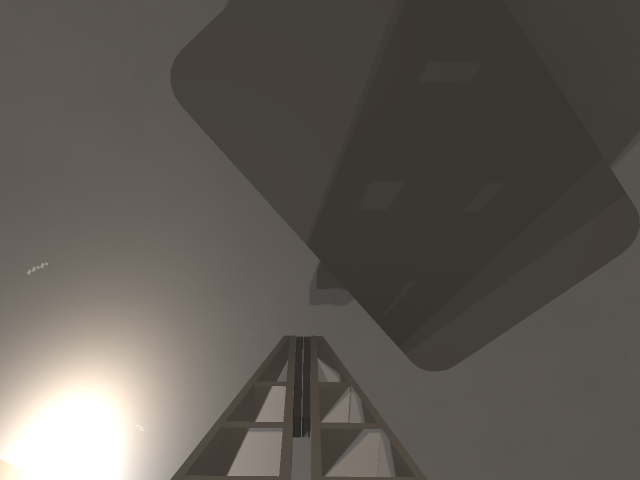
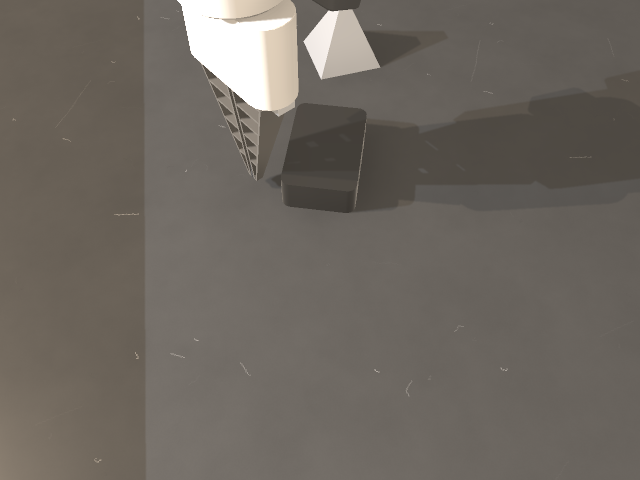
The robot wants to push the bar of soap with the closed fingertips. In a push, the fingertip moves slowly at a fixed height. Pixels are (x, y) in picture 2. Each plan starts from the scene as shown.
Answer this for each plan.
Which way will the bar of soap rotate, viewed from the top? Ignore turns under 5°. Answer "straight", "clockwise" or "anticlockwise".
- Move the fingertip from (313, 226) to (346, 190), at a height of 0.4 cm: anticlockwise
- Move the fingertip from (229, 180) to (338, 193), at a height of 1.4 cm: anticlockwise
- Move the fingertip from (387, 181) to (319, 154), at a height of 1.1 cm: straight
